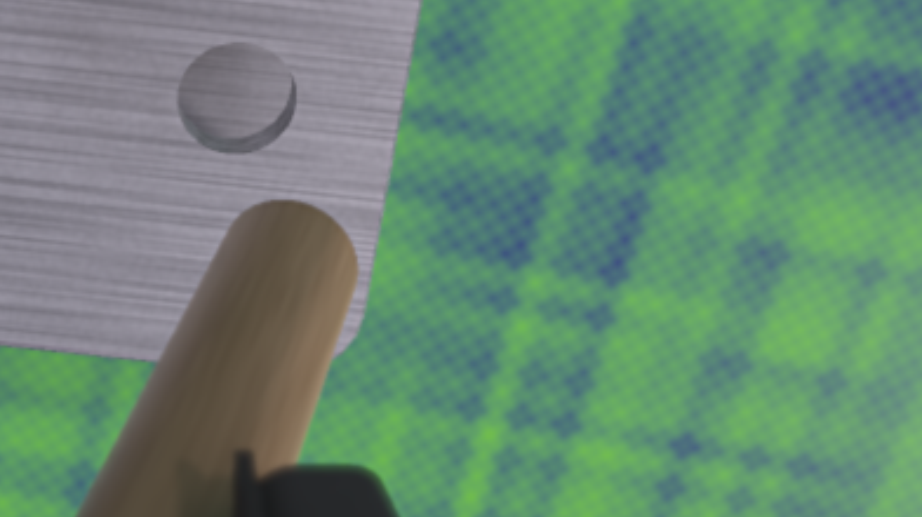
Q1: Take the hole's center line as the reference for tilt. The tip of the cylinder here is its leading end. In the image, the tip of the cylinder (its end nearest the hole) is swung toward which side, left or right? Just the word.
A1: right

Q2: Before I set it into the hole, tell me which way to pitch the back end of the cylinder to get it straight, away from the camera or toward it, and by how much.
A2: Away from the camera by 5.5°

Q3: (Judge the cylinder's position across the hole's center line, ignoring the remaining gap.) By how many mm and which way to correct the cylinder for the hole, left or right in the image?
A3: 0.7 mm left
